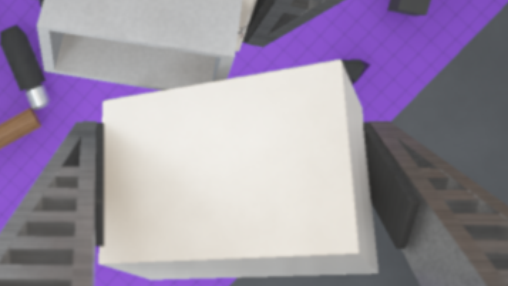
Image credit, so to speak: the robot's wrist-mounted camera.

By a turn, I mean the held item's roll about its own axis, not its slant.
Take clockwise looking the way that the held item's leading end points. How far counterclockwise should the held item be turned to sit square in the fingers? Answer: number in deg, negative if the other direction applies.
-27
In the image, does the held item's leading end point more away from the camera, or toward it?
away
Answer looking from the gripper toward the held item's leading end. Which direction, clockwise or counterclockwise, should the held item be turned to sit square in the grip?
clockwise
